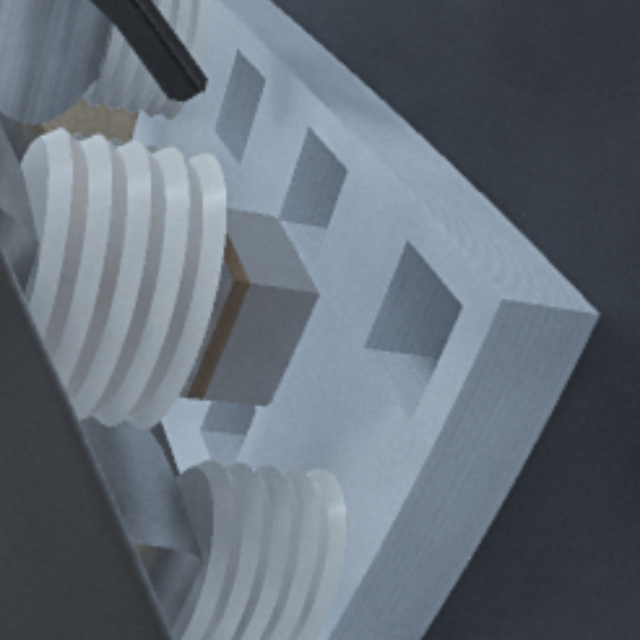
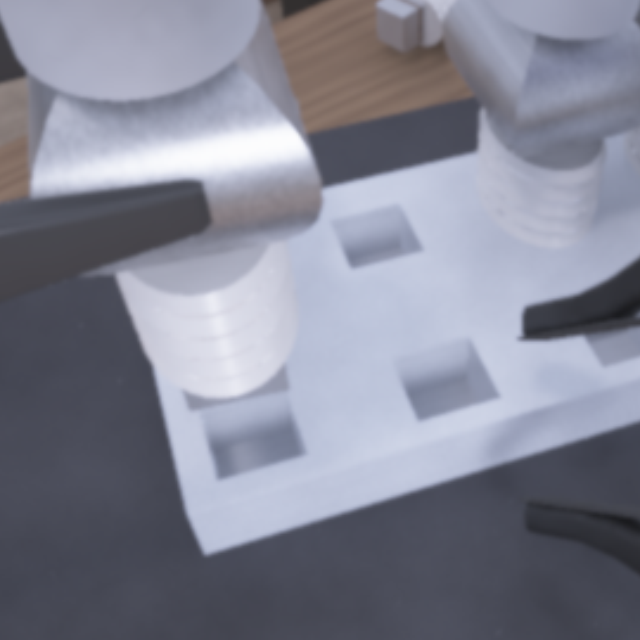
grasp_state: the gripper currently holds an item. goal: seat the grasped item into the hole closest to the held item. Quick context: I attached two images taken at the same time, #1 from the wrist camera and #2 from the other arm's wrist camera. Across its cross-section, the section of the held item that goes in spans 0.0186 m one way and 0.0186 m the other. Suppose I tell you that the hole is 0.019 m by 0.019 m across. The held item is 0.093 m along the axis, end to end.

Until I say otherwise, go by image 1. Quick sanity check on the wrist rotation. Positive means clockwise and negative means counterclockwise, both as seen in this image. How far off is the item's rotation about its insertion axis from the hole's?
4°
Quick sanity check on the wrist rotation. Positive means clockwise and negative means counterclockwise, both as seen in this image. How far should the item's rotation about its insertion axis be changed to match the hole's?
-4°
